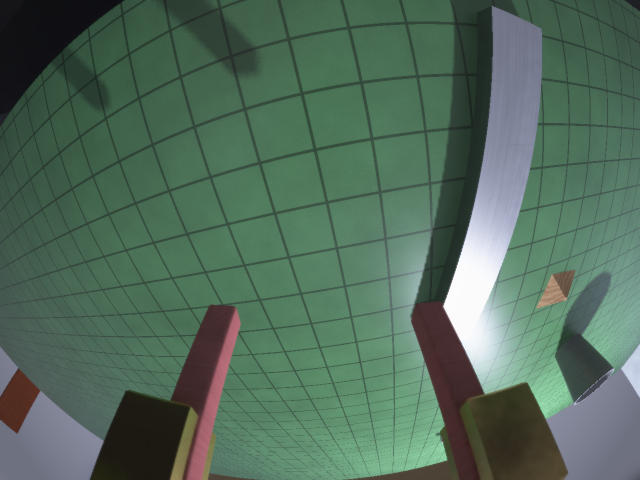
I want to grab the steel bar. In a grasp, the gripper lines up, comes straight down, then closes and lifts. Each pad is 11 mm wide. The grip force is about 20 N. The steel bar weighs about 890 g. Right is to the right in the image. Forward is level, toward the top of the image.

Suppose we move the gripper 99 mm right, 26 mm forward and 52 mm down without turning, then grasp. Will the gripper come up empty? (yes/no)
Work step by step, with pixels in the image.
Open fingertips: [445, 203] and [530, 208]
Their height above the table: 7 mm
Way in: clear.
The fingers overlap it by 7 mm from their tips.
Width at the pads: 35 mm
Once gripped, the pads press on it head-on.
Weight: about 890 g
Center of mass: [491, 204], 1 mm horizontally from the middle of where it's gripped
The pads can hold that.
Answer: no

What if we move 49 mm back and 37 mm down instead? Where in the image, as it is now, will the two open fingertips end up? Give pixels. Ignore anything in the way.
[268, 327] and [378, 326]

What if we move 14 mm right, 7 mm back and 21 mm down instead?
[282, 293] and [424, 289]
